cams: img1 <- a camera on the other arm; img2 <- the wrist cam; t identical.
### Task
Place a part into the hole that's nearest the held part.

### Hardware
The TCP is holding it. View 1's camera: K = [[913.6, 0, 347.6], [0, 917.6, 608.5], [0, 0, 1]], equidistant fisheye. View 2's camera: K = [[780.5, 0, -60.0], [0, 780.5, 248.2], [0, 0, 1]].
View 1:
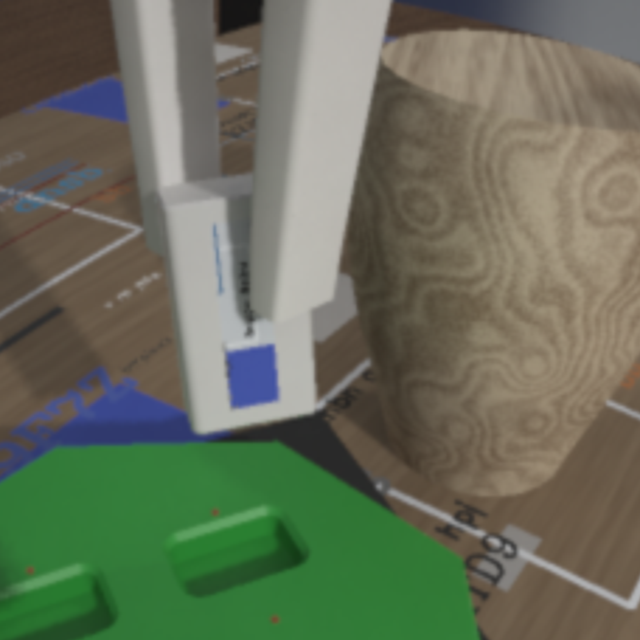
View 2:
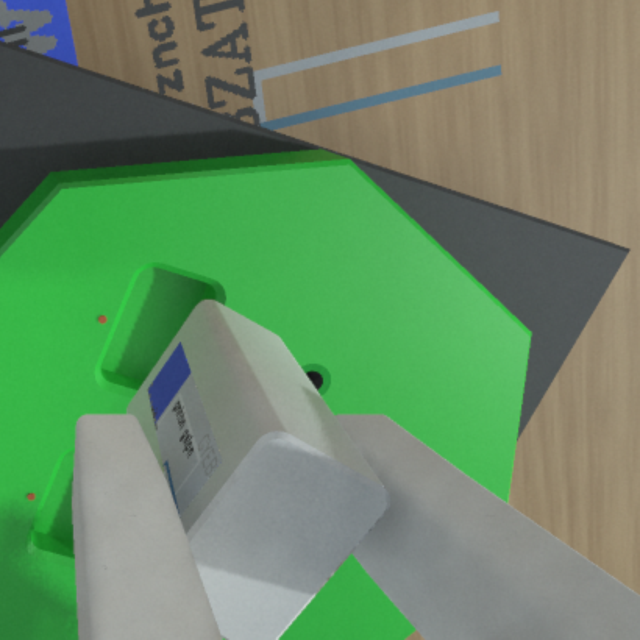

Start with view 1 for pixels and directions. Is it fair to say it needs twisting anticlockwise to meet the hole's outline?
Yes

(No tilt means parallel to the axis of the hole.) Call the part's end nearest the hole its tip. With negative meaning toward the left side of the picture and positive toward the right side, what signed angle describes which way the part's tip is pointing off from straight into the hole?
+4.4°

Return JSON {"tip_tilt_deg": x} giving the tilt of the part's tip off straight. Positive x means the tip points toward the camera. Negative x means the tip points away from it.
{"tip_tilt_deg": 8.7}

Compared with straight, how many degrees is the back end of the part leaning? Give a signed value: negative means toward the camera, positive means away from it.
+8.7°

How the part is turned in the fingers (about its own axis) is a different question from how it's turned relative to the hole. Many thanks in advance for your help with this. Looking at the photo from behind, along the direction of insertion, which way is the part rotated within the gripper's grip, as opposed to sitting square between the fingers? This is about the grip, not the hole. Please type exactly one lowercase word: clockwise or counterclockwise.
clockwise

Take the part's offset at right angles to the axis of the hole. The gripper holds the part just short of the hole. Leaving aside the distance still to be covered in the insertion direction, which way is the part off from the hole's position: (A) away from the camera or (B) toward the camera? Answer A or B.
A

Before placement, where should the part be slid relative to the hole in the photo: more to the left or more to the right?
It should be slid more to the left.
